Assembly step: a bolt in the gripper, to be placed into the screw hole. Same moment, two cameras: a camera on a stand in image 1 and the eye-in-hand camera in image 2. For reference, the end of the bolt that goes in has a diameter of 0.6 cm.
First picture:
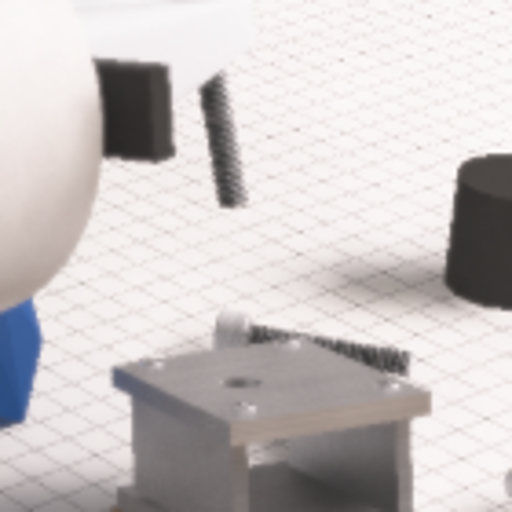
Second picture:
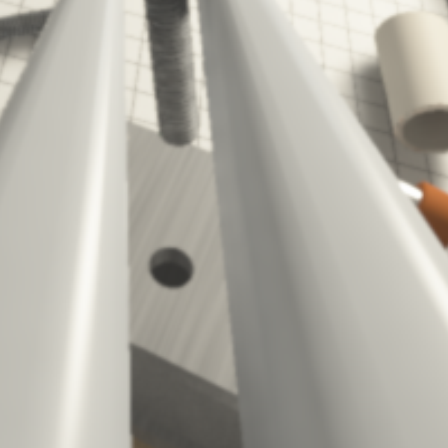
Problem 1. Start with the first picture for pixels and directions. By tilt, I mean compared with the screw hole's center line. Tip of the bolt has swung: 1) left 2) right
2
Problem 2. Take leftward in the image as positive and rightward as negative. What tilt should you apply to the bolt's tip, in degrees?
7.6°
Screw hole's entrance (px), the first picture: [240, 383]
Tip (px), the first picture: [233, 204]
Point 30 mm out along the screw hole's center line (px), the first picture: [235, 222]
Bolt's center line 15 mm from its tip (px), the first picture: [219, 124]
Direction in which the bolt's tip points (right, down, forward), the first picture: [0.20, 0.97, 0.15]
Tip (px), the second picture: [178, 130]
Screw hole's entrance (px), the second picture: [171, 267]
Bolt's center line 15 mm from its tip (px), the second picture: [172, 62]
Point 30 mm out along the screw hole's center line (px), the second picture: [179, 145]
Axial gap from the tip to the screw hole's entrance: 33.3 mm
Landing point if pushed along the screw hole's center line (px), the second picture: [170, 268]
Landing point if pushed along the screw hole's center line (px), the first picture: [239, 383]
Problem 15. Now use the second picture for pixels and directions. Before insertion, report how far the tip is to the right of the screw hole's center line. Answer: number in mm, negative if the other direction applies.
-0.2
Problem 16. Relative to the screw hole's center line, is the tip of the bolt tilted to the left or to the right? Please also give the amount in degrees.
Right, 5.7°
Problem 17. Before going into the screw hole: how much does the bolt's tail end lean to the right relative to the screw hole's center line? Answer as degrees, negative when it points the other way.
-5.7
